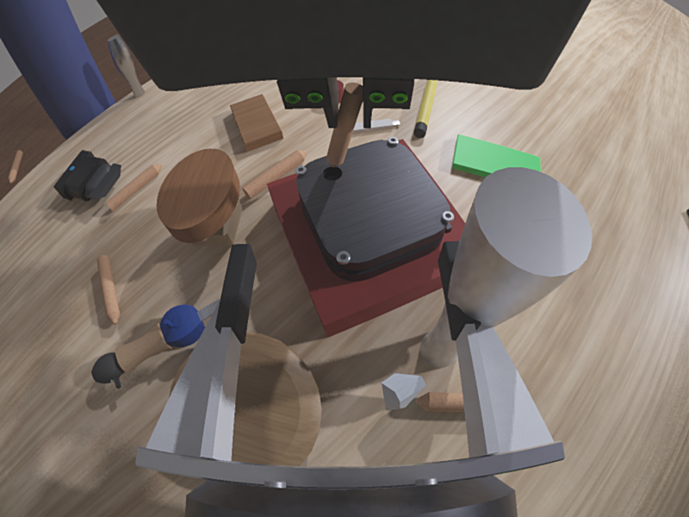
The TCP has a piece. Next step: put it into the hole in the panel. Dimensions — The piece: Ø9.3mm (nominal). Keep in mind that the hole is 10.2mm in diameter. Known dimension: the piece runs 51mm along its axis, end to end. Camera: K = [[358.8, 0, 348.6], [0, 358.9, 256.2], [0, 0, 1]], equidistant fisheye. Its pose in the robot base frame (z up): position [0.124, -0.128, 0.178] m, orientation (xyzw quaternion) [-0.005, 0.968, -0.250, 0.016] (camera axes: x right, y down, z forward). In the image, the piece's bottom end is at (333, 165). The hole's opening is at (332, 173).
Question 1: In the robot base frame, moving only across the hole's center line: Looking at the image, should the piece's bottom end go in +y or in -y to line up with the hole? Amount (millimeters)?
+y, 5.1 mm
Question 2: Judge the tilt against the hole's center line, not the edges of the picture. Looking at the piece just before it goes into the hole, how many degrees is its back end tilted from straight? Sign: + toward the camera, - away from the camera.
+3°
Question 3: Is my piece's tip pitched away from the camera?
Yes.
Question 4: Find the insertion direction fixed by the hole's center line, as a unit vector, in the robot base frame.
[0.00, 0.00, -1.00]
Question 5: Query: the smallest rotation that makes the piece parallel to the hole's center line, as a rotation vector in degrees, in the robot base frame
[1, 14, 0]
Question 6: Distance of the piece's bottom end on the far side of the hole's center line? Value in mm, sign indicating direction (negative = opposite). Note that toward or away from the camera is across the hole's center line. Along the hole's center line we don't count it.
+5.0
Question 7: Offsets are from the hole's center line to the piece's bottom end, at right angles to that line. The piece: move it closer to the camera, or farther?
Closer
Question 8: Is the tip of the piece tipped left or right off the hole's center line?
left
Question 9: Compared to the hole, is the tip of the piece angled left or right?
Left.
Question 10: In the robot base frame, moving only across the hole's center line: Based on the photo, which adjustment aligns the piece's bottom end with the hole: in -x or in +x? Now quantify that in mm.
+x, 0.1 mm
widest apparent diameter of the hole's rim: 20 px
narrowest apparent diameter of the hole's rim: 14 px
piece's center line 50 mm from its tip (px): (355, 90)
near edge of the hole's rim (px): (333, 180)
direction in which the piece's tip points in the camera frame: [-0.22, 0.45, 0.86]
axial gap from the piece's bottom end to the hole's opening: 0.4 mm
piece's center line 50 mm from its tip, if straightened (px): (325, 87)
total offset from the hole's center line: 5.1 mm
